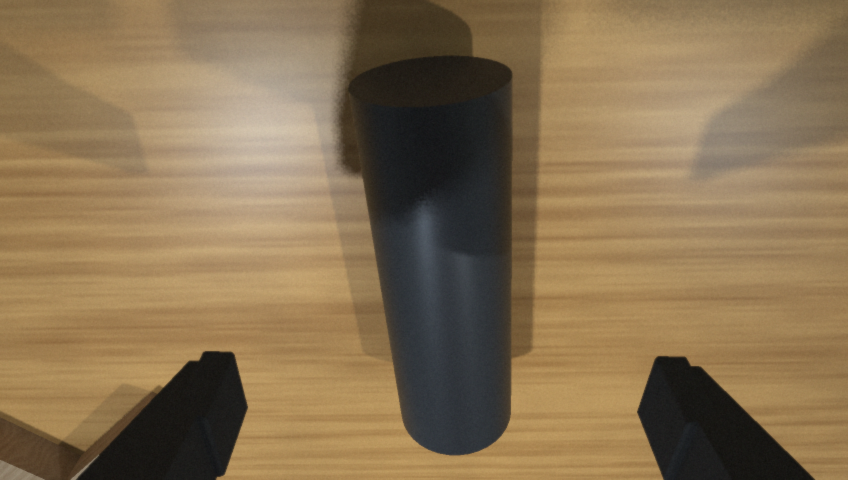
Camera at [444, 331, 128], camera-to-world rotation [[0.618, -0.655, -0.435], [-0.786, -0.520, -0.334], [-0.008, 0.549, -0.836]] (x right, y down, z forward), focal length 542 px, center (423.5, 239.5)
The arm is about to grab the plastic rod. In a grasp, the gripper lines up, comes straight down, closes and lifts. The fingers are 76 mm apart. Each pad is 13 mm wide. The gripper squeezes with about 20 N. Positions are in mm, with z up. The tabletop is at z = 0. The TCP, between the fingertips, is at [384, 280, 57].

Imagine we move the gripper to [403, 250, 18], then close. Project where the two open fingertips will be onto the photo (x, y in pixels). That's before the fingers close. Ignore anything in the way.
[429, 271] and [729, 274]

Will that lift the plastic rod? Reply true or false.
false

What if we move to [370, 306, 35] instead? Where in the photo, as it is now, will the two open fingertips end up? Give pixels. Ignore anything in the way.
[136, 283] and [484, 287]

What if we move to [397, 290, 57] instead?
[224, 314] and [665, 319]

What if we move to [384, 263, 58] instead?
[316, 420] and [701, 424]
